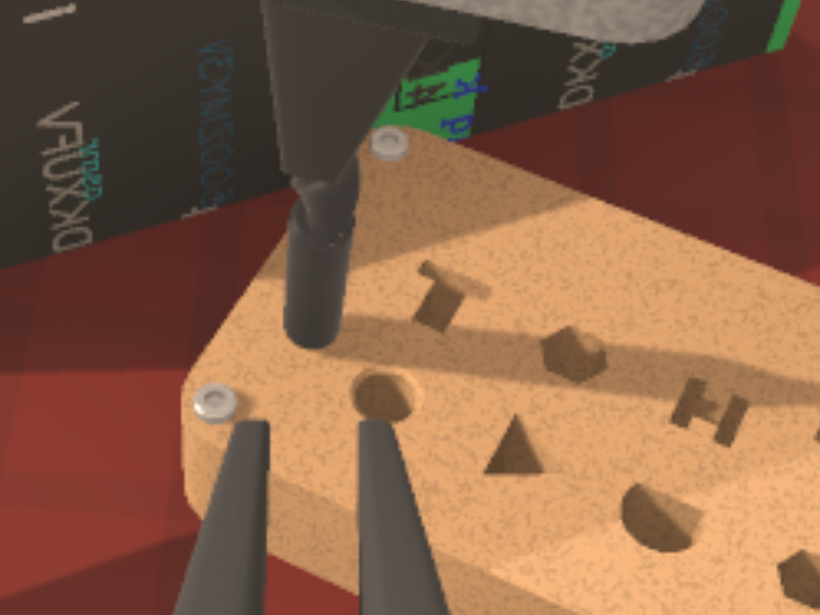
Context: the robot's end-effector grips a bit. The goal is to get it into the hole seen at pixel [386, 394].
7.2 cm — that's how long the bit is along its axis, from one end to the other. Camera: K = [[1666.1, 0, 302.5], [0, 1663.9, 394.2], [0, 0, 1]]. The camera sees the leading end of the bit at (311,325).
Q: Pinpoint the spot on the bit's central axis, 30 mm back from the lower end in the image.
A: (321,226)

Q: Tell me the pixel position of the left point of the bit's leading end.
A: (288,322)

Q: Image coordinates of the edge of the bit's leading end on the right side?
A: (334,327)

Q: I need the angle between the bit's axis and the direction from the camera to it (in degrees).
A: 22°

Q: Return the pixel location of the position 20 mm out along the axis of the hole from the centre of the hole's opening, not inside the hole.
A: (400,299)

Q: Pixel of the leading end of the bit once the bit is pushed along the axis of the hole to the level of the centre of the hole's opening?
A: (310,335)

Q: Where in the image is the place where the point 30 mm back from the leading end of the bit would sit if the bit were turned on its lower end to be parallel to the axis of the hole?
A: (323,170)

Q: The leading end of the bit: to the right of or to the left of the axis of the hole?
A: left

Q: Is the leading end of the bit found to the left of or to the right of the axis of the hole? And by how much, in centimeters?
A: left, 1.07 cm

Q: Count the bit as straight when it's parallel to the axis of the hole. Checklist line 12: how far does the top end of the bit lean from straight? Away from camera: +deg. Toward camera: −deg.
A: -15°

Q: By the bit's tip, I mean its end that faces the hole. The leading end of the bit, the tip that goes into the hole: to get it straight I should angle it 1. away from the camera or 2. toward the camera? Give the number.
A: 2

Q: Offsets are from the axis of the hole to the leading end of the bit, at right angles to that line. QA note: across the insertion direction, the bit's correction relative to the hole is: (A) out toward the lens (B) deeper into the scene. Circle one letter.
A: A

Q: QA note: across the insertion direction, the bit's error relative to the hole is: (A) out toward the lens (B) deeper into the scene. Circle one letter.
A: B

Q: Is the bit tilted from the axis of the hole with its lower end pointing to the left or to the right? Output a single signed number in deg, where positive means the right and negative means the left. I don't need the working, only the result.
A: -1
